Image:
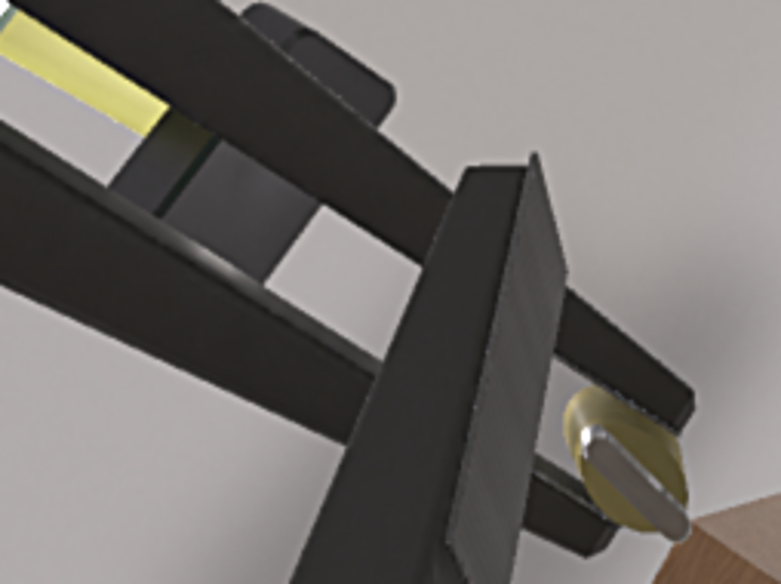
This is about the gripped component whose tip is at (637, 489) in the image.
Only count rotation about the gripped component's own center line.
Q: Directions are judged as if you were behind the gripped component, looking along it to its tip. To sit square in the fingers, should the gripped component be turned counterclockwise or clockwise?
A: clockwise

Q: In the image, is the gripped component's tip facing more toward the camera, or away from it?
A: toward

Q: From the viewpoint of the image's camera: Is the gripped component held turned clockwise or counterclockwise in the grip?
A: clockwise

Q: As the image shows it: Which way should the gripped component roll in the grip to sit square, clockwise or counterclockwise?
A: counterclockwise

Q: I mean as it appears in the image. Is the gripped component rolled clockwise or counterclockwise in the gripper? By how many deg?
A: clockwise, 12 deg
